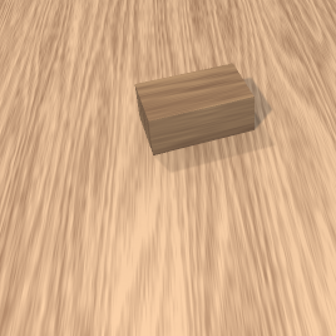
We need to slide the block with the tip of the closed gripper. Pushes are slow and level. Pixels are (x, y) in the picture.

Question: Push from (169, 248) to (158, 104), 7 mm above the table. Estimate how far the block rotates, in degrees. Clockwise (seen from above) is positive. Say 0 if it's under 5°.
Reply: 61
